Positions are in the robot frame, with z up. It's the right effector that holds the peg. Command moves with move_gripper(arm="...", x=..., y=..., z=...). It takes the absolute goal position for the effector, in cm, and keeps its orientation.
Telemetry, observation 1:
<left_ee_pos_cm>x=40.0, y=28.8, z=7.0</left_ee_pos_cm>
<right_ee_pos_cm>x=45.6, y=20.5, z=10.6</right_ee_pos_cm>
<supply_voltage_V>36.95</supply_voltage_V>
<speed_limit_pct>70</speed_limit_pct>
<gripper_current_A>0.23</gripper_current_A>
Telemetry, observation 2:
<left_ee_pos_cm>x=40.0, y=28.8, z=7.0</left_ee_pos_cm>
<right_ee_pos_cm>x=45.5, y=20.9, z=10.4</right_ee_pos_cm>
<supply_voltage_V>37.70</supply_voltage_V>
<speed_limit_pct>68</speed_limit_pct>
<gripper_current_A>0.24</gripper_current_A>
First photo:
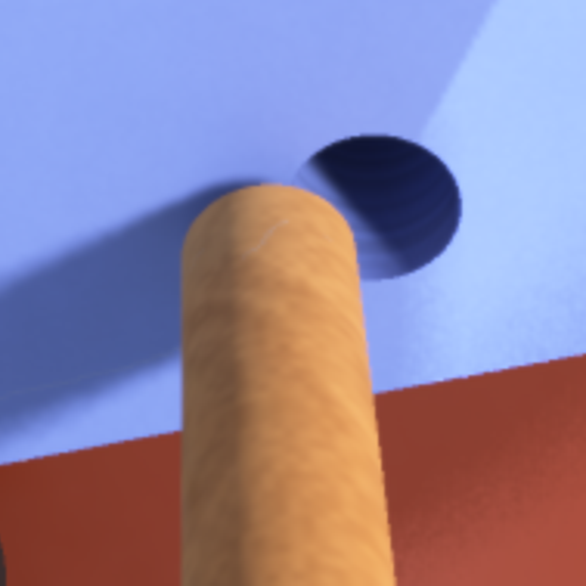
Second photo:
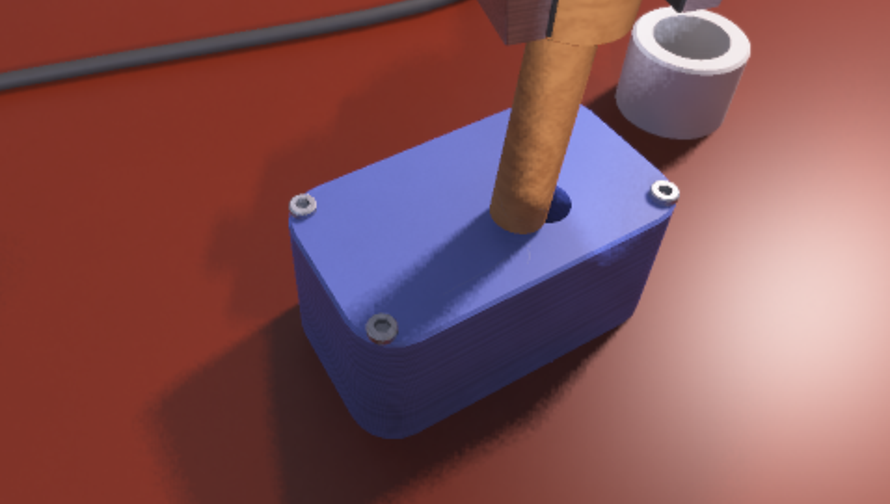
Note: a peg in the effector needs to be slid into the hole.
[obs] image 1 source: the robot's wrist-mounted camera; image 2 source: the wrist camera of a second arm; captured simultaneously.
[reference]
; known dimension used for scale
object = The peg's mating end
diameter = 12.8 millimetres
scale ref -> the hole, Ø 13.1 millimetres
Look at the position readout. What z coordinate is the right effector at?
10.4 cm
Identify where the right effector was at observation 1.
x=45.6, y=20.5, z=10.6
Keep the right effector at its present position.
move_gripper(arm="right", x=45.5, y=20.9, z=10.4)
